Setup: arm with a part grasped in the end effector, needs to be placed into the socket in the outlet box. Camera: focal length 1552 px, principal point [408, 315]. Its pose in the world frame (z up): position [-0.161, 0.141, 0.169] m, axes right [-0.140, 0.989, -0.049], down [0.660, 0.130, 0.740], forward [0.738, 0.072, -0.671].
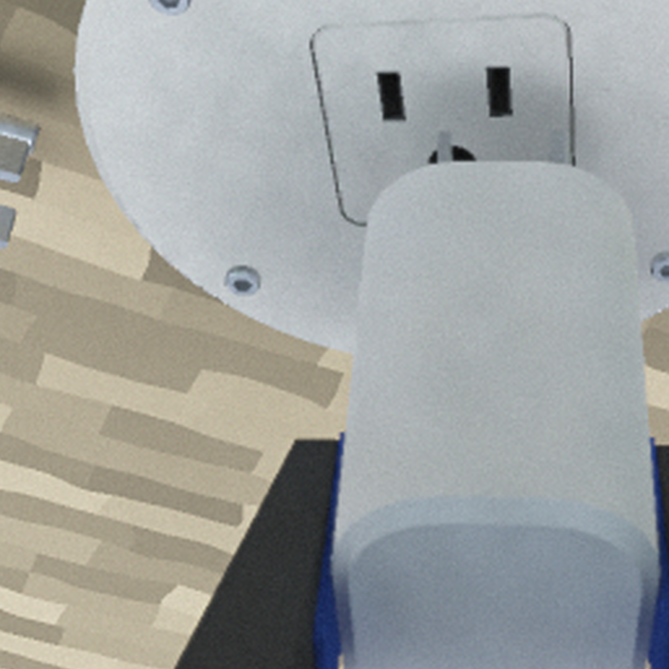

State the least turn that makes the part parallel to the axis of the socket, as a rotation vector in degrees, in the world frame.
[0, 2, 0]
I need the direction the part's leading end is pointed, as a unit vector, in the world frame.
[0.04, 0.01, -1.00]
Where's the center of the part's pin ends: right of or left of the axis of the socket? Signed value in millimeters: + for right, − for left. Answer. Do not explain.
6
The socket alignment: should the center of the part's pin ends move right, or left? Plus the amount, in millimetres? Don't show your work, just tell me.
left, 6 mm
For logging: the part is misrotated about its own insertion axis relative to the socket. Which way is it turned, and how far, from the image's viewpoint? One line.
clockwise 4 degrees
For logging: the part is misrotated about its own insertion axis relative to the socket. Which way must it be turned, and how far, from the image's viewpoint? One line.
counterclockwise 4 degrees
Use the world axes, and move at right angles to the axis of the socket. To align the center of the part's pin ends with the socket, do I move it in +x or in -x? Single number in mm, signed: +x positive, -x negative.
-1
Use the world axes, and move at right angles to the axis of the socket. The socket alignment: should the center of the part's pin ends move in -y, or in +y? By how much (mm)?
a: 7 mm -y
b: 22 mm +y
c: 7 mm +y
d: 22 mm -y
a
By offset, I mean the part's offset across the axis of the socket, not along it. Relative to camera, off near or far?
Far
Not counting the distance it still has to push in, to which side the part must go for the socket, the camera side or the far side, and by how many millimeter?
To the camera side, 2 mm.
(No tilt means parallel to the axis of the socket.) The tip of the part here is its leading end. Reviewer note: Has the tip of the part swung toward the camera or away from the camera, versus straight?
The tip has swung 2° away from the camera.
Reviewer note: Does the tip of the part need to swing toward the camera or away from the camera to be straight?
The tip needs to swing 2° toward the camera.
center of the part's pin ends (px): [500, 184]
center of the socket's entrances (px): [448, 127]
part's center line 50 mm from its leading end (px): [495, 529]
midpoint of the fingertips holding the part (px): [495, 479]
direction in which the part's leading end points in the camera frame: [0.05, -0.71, 0.70]
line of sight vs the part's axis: 41°
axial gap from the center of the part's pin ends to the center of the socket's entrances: 7 mm
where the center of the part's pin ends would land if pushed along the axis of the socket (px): [501, 142]
